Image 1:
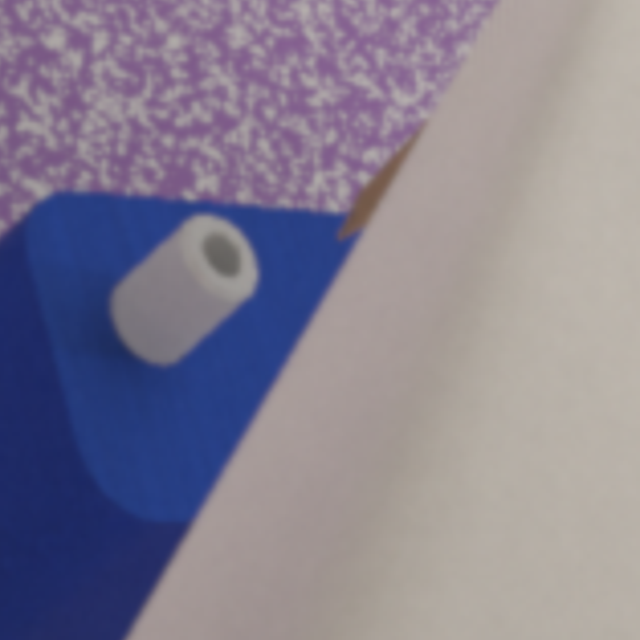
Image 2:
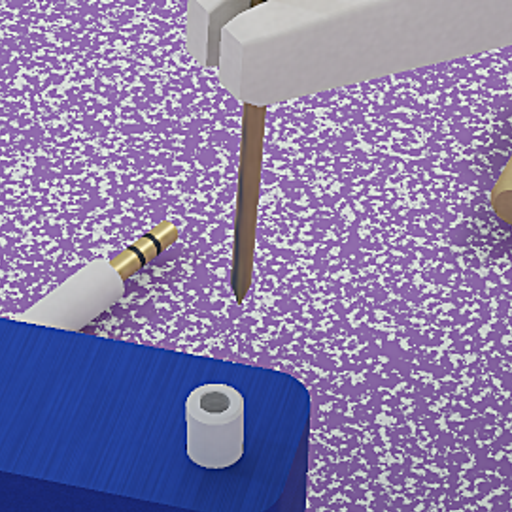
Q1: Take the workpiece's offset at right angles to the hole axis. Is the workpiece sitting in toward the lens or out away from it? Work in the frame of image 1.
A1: in

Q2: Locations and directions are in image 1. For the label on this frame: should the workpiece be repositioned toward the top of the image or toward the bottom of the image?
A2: Top
